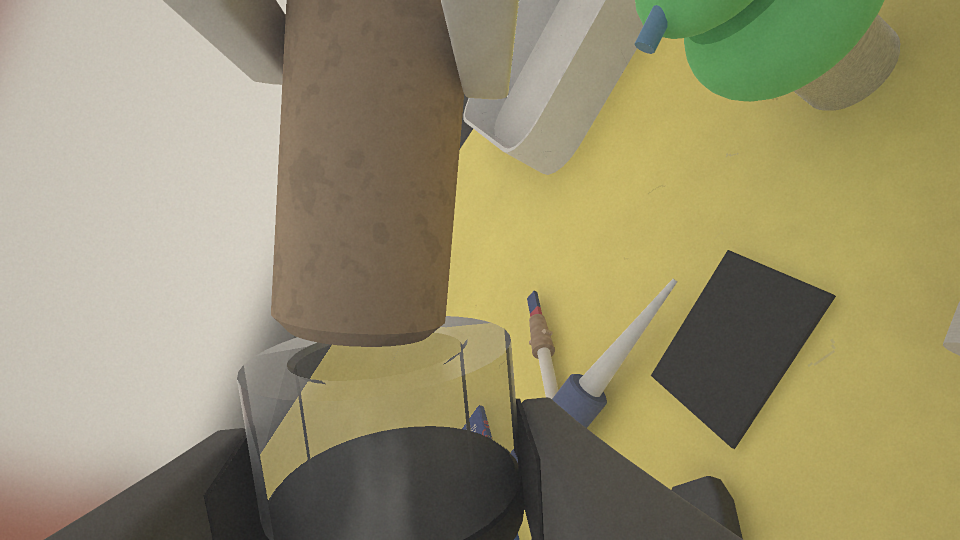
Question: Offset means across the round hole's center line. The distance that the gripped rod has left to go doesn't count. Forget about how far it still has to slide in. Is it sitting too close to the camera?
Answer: Yes
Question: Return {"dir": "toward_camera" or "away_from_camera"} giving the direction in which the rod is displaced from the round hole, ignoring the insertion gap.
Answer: {"dir": "toward_camera"}
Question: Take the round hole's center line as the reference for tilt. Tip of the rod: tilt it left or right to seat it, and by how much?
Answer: Right by 10°
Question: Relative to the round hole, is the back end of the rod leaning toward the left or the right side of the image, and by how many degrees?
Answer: Toward the right side, 10 degrees
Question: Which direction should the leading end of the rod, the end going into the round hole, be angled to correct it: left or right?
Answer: right
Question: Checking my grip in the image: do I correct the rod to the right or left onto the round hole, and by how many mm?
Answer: Right, 2.3 mm
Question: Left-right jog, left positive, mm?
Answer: -2.3 mm
